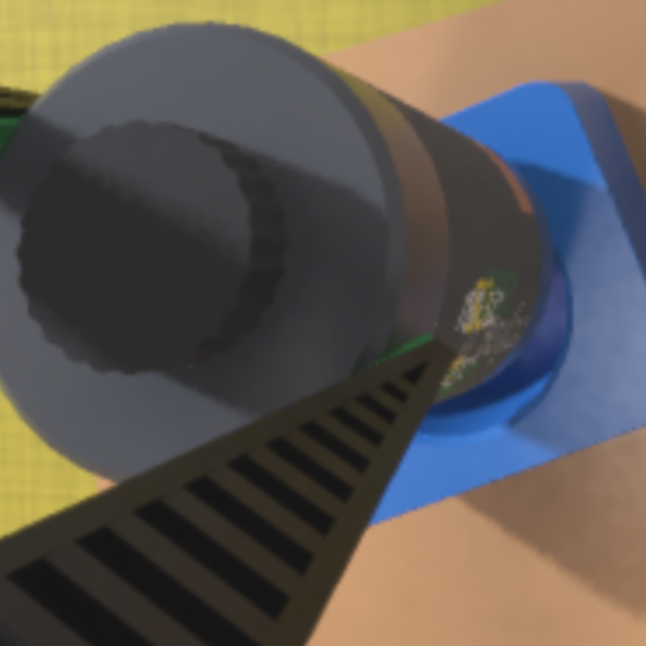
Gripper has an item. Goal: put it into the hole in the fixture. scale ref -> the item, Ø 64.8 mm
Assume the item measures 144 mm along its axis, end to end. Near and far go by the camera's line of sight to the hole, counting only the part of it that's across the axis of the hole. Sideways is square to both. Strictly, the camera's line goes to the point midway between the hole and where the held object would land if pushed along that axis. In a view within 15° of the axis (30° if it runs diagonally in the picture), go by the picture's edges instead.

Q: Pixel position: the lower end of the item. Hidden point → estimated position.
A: [425, 262]
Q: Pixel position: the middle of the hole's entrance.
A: [438, 307]
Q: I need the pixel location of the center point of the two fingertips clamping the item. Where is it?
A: [246, 237]
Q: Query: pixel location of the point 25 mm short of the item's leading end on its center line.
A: [396, 260]
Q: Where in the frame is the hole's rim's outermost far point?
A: [331, 366]
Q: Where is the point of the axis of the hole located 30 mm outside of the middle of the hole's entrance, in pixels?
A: [400, 330]
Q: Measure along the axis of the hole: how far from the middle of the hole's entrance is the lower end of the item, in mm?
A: Can't tell exactly at this size: probably 6 to 39 mm. A closer look would help.
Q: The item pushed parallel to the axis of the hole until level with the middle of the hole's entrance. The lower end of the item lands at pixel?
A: [444, 253]
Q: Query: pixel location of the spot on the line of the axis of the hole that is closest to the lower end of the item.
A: [418, 319]
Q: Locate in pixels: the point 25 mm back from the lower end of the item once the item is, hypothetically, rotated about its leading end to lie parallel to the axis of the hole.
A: [391, 278]
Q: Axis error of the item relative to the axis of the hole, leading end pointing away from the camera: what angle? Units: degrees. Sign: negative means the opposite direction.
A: +6.6
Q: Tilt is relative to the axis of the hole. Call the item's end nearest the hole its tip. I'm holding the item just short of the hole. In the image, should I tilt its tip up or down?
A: Up
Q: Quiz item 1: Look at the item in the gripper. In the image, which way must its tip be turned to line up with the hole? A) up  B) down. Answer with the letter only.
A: A
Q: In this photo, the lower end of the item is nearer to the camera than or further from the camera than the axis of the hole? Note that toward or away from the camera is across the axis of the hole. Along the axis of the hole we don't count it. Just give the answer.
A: nearer
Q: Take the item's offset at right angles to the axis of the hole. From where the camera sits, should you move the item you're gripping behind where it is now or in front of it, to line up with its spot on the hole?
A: Behind
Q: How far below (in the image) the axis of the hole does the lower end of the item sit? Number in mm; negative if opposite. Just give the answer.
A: -11.4
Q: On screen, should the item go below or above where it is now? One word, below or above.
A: below
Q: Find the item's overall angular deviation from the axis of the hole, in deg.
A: 9.6
